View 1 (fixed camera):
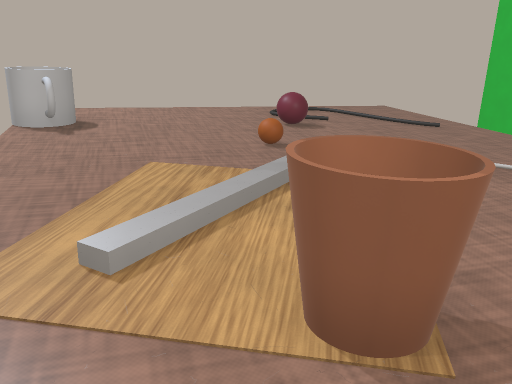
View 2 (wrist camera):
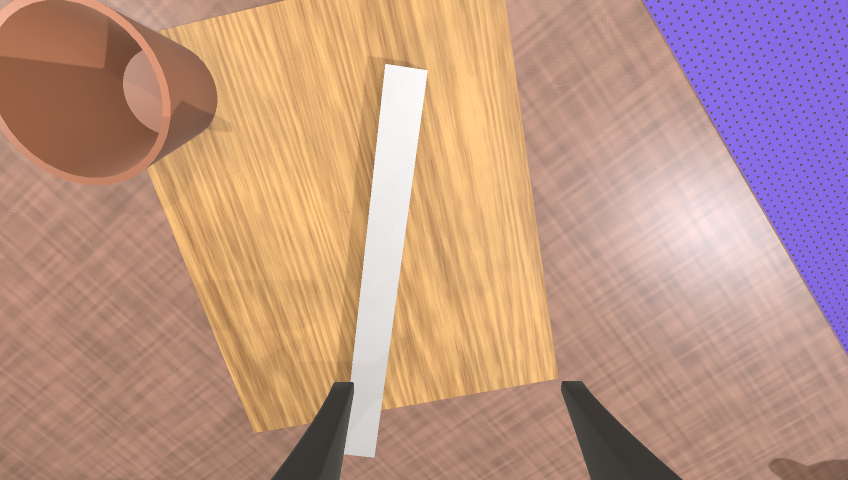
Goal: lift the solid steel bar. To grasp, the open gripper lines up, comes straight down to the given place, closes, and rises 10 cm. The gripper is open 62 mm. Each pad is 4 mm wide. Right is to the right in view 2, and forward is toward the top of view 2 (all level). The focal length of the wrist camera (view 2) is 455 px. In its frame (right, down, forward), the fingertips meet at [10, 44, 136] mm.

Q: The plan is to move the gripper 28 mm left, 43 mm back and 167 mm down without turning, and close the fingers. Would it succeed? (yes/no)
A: yes

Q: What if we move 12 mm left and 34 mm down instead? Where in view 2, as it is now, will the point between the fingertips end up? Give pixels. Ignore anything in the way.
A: [419, 329]

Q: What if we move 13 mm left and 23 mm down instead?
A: [413, 345]

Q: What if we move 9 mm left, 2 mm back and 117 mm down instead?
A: [425, 254]

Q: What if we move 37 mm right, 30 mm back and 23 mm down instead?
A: [552, 415]
